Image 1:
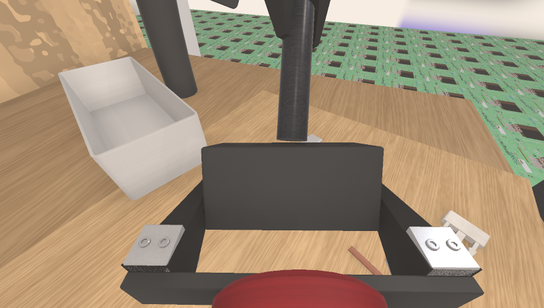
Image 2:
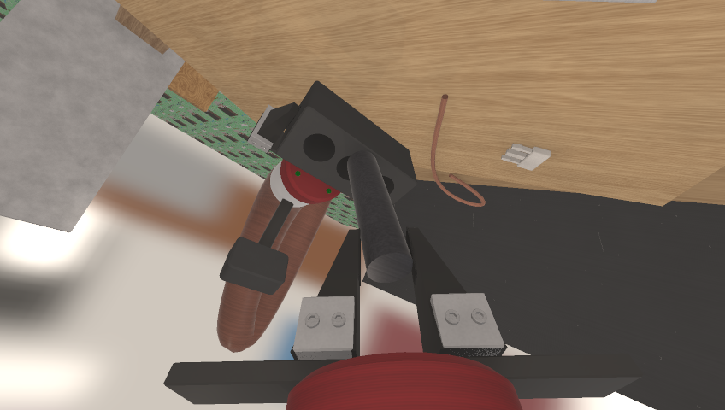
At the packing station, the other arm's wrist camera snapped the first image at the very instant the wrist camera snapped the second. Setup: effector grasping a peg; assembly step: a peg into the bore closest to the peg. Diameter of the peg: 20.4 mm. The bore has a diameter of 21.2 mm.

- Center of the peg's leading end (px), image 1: (291, 140)
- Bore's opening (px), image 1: (289, 144)
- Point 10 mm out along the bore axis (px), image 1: (289, 128)
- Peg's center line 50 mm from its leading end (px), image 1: (295, 65)
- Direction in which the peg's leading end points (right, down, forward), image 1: [-0.06, 1.00, -0.02]
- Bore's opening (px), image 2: (351, 168)
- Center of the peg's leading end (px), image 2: (361, 164)
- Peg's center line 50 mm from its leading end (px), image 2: (374, 211)
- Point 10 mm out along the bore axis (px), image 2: (351, 177)
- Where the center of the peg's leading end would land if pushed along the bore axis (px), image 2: (361, 162)
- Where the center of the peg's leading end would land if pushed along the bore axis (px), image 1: (291, 143)
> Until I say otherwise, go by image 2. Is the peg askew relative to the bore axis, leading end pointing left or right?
Left
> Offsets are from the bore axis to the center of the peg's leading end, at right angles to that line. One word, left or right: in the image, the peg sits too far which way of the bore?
right
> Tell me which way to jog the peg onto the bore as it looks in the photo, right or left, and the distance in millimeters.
Left, 7.0 millimeters
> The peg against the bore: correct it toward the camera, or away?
away
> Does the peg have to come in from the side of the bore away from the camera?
No
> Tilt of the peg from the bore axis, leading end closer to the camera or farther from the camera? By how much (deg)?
Farther, 4 degrees
